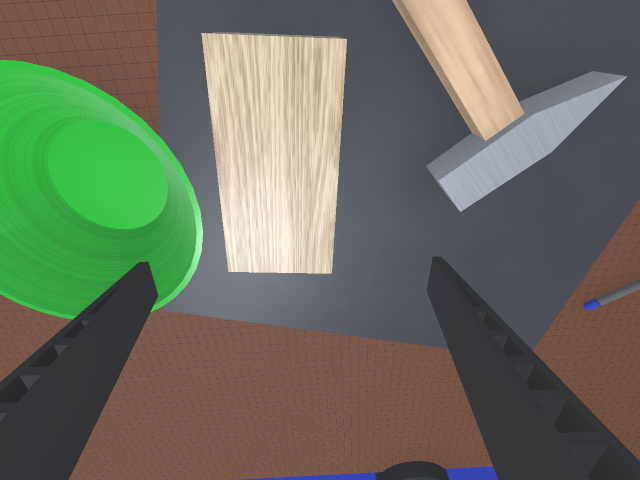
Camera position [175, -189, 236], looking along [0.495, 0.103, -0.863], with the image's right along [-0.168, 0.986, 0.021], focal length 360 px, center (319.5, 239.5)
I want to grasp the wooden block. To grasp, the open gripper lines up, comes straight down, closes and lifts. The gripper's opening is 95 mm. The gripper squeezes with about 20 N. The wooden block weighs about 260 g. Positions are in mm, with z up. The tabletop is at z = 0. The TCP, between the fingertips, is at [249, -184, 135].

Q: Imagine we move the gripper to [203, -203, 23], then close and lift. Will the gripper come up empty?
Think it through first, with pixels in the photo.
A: Open fingertips: [189, 84] and [364, 82]
Their height above the table: 23 mm
Way in: clear.
The fingers overlap it by 31 mm from their tips.
Width at the pads: 63 mm
Once gripped, the pads press on it head-on.
Weight: about 260 g
Center of mass: [281, 158], 40 mm horizontally from the middle of where it's gripped
The pads can hold that.
Answer: No

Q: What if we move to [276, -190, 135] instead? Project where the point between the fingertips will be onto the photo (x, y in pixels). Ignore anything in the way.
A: [268, 333]

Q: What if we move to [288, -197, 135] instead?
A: [246, 351]

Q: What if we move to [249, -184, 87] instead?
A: [298, 215]
